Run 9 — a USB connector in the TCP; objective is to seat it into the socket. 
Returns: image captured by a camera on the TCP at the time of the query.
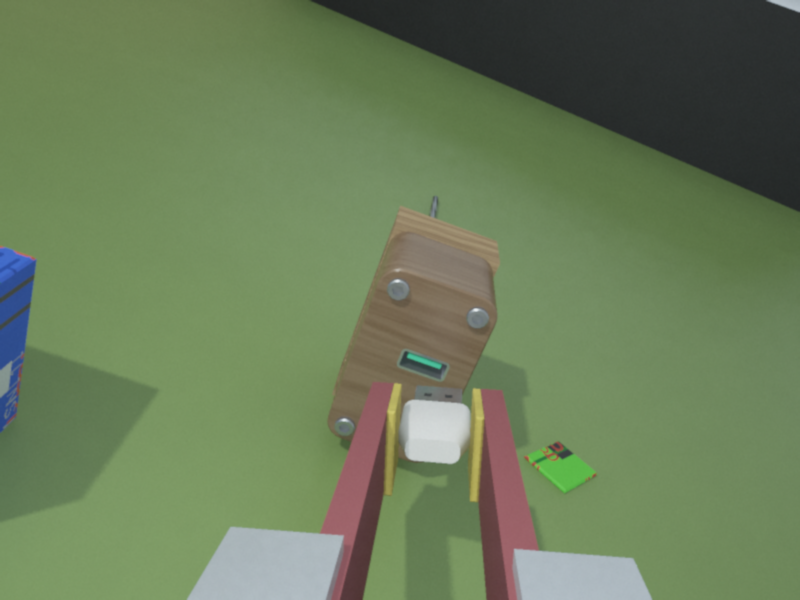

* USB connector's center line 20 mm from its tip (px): (434, 429)
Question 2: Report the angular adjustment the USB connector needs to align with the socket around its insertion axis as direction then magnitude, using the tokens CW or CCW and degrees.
CW 18
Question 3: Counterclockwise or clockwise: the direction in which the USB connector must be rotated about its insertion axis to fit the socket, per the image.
clockwise
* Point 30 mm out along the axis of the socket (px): (416, 429)
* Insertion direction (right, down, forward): [0.08, -0.42, 0.91]
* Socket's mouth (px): (423, 365)
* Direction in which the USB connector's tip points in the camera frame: [0.10, -0.28, 0.96]
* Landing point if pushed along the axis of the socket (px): (439, 374)
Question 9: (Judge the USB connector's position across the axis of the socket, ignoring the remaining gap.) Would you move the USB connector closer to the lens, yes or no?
Yes
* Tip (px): (438, 394)
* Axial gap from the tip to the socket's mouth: 10.0 mm
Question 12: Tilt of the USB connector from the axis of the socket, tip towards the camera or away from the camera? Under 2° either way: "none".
Away
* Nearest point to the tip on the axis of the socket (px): (421, 384)
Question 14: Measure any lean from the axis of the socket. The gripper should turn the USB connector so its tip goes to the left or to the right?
So the tip goes to the left.
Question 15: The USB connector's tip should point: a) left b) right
a
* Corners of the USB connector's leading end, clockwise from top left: (416, 384), (462, 388), (461, 404), (415, 400)
